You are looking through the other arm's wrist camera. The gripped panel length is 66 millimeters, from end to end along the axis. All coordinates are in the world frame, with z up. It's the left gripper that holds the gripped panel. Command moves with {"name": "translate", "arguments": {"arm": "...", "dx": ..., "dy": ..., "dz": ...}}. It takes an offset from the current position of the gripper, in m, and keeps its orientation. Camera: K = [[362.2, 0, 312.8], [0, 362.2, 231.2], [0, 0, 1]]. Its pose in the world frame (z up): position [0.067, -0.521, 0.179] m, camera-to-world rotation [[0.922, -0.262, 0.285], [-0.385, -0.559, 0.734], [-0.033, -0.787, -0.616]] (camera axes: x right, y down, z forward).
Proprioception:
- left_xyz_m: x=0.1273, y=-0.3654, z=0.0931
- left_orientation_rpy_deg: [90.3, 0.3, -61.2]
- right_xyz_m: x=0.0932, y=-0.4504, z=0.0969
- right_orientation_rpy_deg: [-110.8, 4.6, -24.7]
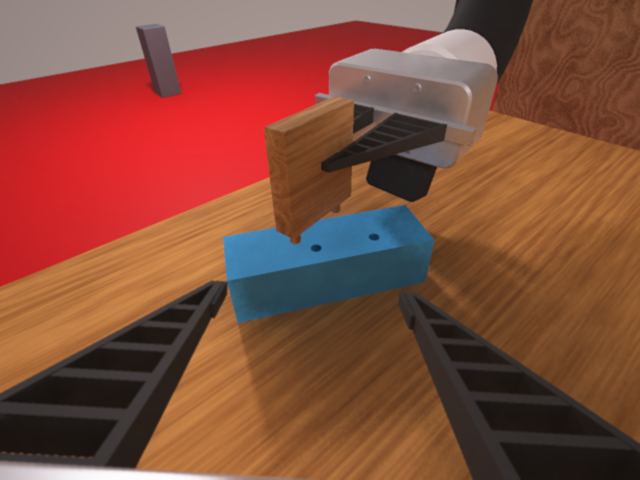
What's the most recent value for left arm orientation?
[90.3, 0.3, -61.2]
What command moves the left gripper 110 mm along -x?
{"name": "translate", "arguments": {"arm": "left", "dx": -0.1100, "dy": 0.0000, "dz": 0.0000}}
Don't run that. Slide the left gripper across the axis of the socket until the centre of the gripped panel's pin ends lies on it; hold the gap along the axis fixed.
{"name": "translate", "arguments": {"arm": "left", "dx": 0.0170, "dy": -0.0040, "dz": 0.0000}}
